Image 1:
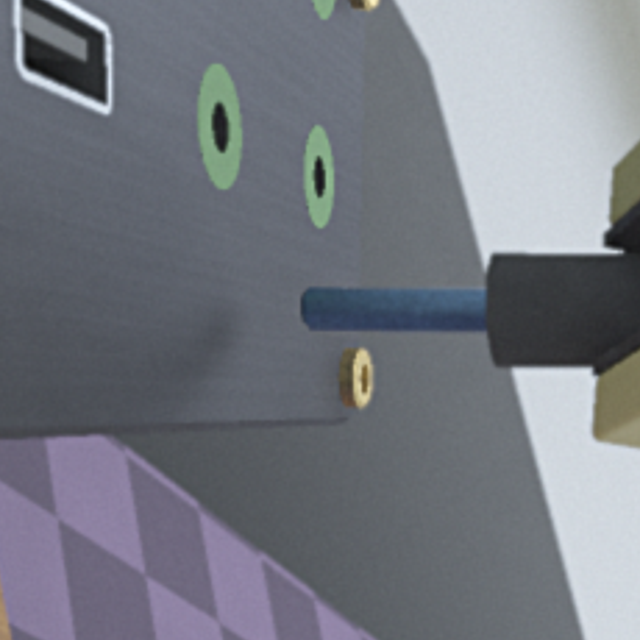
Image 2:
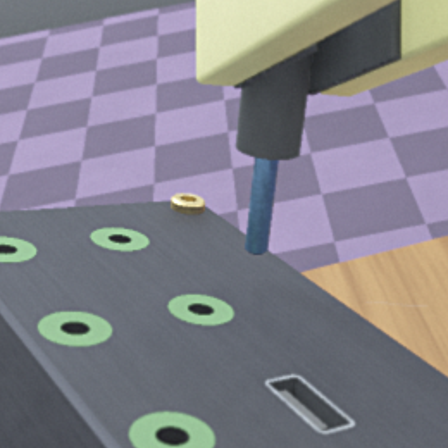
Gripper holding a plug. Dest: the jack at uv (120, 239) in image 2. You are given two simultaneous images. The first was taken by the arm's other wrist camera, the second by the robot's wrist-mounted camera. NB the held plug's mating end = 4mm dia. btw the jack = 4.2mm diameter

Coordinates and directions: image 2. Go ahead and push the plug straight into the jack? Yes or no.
No. Swing the plug's tail end 3° right, pivoting on its tip. Shift the plug 23.4 mm left and 9.7 mm to the far side. Then guide it straight in.
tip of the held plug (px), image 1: (304, 309)
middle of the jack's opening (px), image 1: (319, 177)
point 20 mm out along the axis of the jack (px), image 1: (507, 191)
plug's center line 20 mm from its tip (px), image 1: (517, 310)
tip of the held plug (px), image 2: (256, 251)
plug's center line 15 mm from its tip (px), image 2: (265, 167)
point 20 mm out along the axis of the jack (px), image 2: (131, 130)
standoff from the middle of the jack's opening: 5.2 mm
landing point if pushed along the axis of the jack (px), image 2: (251, 279)
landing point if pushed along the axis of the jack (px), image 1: (249, 305)
